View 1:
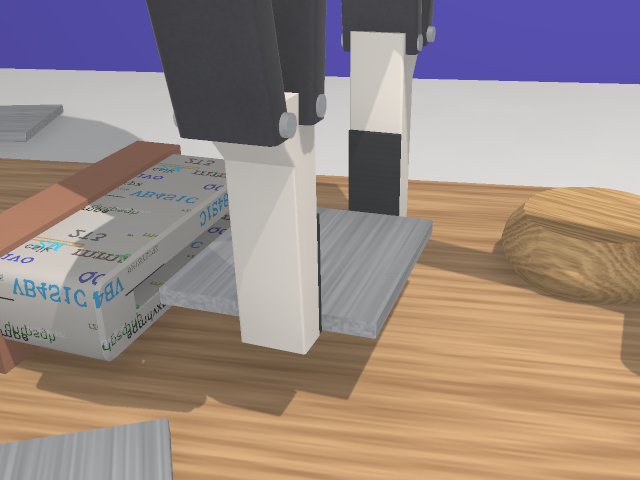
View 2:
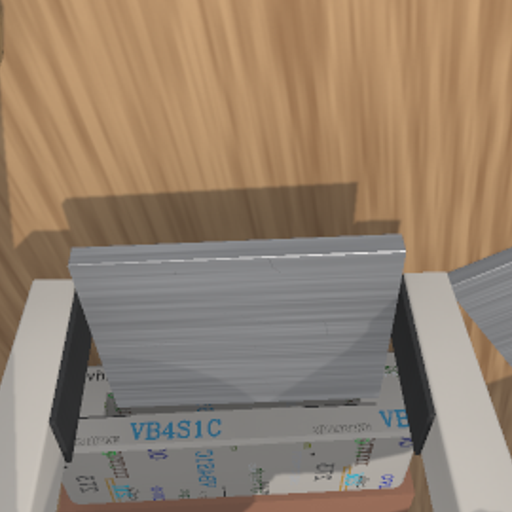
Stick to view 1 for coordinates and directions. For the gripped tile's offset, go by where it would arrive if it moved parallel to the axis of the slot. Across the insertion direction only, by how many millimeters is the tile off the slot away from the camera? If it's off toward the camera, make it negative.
-5.1 mm

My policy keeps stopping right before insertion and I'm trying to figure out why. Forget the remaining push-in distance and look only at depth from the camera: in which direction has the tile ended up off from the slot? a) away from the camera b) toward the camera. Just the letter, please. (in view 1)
b

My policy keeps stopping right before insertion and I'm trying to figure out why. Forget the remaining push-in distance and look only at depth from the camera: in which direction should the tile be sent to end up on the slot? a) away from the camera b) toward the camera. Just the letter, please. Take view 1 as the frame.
a

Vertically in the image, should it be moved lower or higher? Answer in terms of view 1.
Lower
